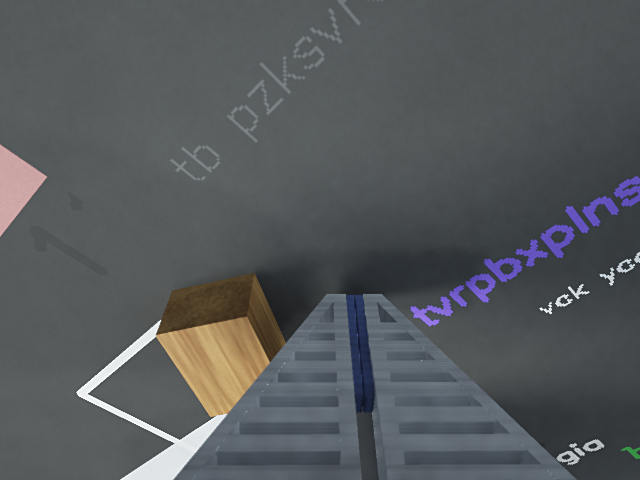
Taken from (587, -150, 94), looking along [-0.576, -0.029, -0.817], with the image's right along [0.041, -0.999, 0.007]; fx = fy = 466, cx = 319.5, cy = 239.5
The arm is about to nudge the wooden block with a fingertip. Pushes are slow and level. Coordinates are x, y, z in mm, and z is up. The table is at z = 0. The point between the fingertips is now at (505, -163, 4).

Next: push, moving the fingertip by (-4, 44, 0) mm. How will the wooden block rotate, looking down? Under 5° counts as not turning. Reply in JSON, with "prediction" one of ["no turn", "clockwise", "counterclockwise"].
{"prediction": "counterclockwise"}

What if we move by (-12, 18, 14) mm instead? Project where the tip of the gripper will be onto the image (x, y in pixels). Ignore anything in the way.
(281, 373)

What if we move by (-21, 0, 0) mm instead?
(347, 357)
